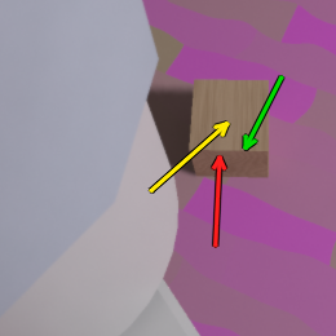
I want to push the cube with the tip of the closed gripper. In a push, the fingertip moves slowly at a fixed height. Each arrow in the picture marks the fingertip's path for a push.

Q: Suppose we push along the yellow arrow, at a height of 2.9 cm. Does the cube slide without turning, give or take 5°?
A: Yes.
